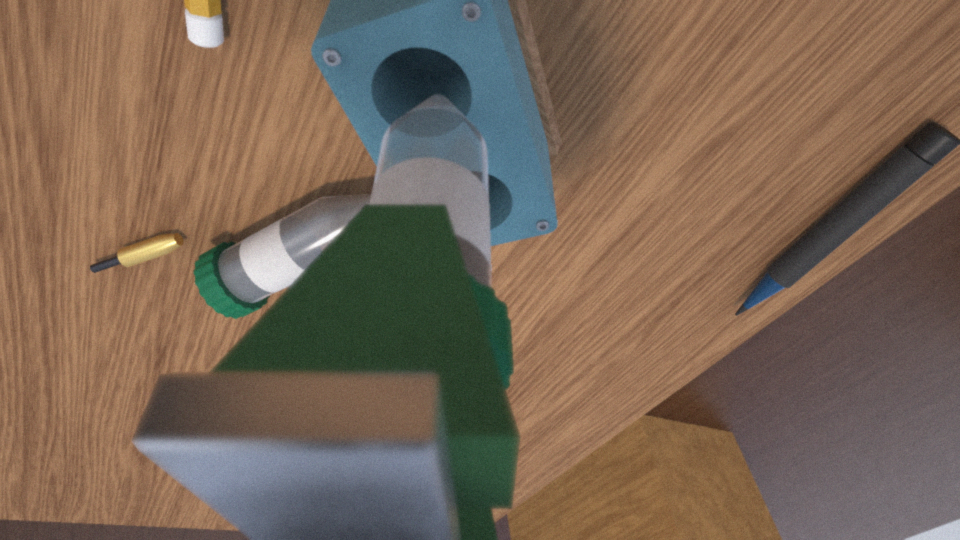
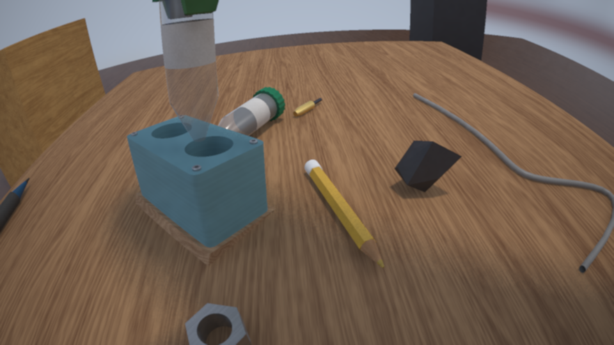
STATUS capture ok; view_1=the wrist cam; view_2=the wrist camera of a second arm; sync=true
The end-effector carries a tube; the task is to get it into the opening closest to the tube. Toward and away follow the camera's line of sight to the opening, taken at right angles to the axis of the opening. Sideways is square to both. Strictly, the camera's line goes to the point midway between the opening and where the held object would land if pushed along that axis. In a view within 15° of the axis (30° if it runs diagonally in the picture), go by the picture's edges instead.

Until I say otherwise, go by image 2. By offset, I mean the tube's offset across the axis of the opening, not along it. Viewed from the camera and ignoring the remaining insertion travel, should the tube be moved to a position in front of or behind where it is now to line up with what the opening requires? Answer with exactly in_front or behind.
behind

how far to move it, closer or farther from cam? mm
farther, 2 mm

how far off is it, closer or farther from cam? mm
closer, 2 mm

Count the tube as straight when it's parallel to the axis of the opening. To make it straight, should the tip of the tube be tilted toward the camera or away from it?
The tip should be tilted 2° toward the camera.

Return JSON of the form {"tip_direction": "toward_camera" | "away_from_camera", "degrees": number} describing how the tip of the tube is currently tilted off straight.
{"tip_direction": "away_from_camera", "degrees": 2}

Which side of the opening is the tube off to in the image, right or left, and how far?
Left, 5 mm
